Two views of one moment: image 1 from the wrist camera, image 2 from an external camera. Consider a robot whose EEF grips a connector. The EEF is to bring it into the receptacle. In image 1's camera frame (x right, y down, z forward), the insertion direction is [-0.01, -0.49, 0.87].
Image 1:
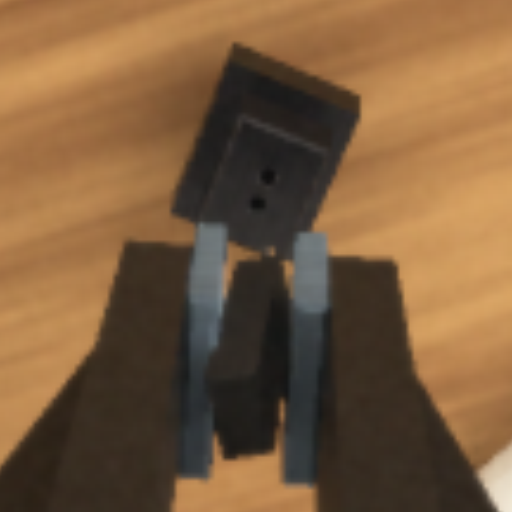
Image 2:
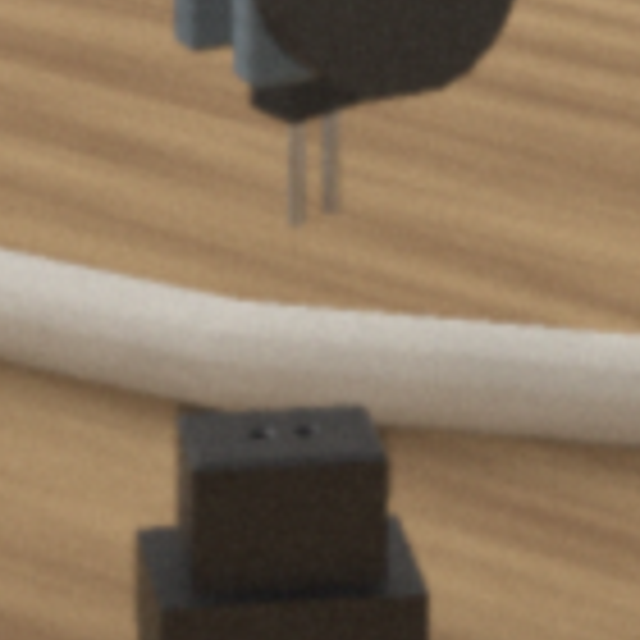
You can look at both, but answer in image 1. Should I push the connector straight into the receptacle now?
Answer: No. Swing the connector's tail end 3° to the right, pivoting on its leading end. Turn it 34° clockwise, as seen from its tail end. Move the connector 0.13 cm to the left and 0.25 cm toward the viewer. Then guide it straight in.

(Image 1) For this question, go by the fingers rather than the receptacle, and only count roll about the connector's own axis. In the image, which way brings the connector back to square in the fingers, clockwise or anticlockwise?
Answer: clockwise
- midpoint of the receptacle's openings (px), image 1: (261, 191)
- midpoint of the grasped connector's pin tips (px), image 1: (272, 267)
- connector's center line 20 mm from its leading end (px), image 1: (253, 353)
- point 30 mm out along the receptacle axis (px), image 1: (251, 319)
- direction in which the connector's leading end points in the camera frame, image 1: [0.04, -0.46, 0.89]
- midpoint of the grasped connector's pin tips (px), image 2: (313, 218)
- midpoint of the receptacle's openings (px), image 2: (281, 432)
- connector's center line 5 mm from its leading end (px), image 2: (313, 133)
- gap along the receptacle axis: 1.16 cm
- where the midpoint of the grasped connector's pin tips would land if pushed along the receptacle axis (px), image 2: (312, 417)
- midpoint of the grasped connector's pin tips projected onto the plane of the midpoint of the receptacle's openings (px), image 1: (275, 221)

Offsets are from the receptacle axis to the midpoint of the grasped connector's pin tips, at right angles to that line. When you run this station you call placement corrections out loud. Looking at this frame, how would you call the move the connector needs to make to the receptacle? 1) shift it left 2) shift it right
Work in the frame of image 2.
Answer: 1

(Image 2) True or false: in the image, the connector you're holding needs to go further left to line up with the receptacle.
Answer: True

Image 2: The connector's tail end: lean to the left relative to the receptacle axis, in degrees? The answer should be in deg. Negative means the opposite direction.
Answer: 0
